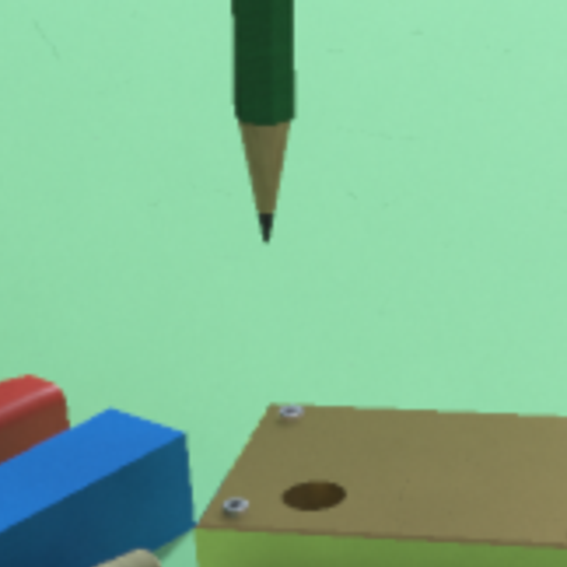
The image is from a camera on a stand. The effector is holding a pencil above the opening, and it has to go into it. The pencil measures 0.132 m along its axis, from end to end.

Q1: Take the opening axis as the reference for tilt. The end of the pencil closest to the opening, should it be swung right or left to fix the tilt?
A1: It should be swung right.
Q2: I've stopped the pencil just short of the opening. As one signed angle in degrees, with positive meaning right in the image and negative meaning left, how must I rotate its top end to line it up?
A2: -4°
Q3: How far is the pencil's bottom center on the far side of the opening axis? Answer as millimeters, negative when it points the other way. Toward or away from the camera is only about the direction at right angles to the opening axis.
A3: 9.2
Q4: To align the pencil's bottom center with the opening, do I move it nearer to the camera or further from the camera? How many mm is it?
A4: nearer, 9.2 mm
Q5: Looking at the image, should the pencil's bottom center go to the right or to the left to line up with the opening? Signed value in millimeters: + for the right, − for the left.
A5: 4.3
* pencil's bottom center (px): [266, 241]
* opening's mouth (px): [313, 496]
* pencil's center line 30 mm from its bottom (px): [263, 53]
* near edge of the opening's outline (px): [315, 510]
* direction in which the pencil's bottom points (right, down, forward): [0.02, 0.89, 0.45]
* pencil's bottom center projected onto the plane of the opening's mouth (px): [285, 473]
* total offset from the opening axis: 10.2 mm
